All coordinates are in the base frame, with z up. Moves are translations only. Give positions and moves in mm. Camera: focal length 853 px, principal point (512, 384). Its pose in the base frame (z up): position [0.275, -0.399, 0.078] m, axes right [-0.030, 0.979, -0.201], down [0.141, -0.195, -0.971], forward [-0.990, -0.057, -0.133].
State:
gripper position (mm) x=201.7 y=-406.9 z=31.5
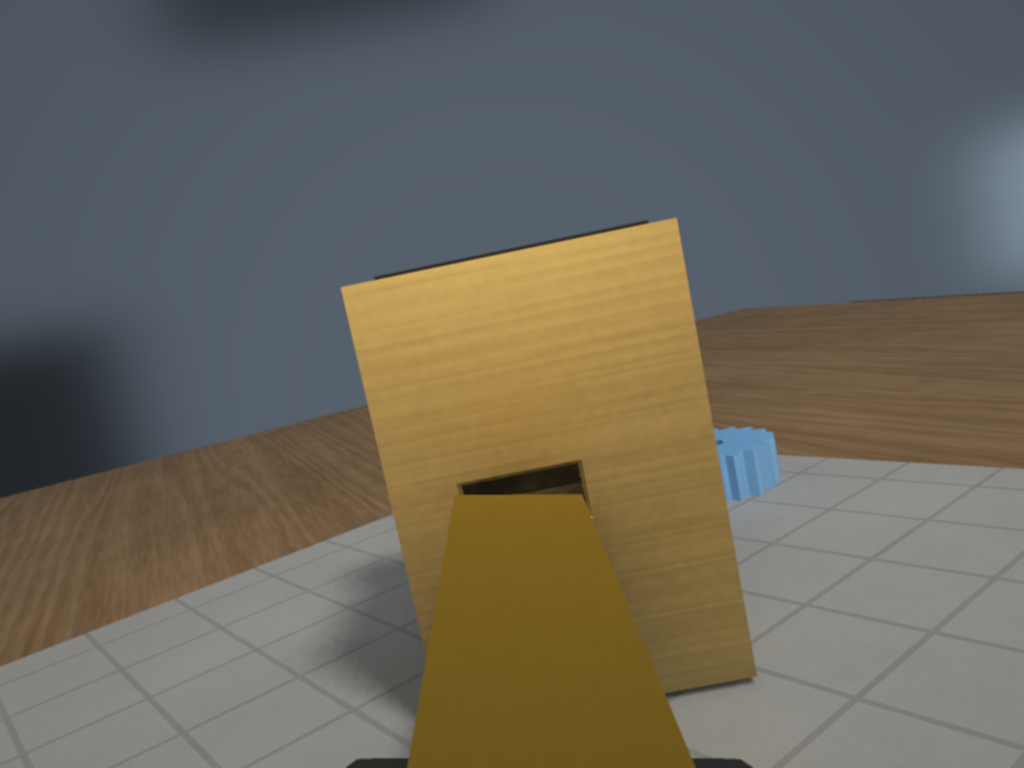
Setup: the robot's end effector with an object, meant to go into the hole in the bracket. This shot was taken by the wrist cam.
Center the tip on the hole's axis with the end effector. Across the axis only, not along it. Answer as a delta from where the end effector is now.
x=0.0 y=1.3 z=0.0
